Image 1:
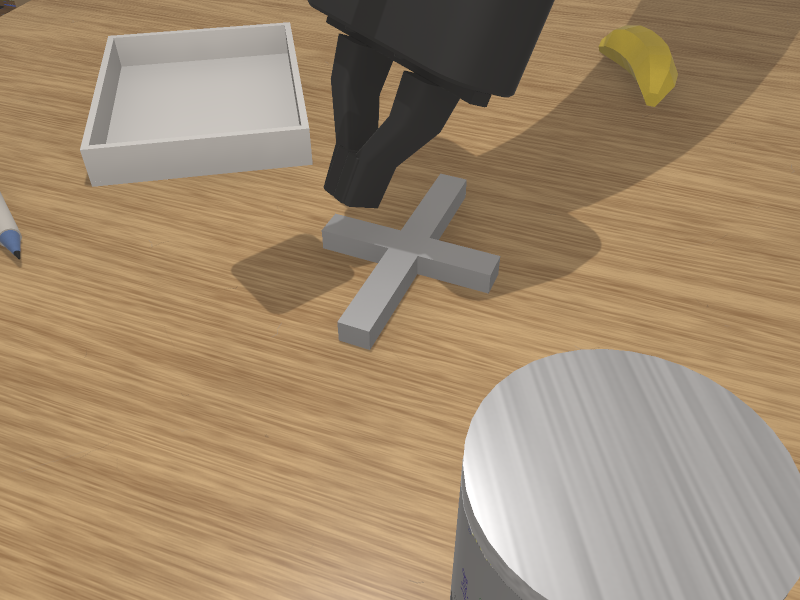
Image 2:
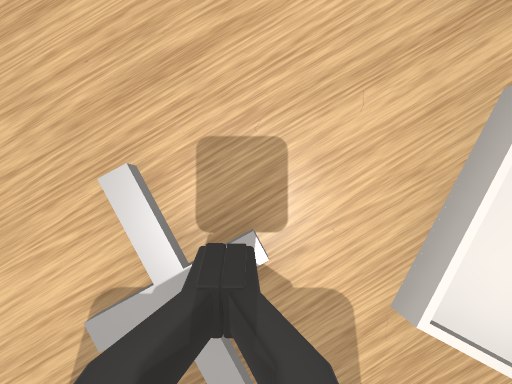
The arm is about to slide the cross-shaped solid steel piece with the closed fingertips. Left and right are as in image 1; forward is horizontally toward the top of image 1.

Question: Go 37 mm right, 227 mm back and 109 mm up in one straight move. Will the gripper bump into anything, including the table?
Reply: Yes.
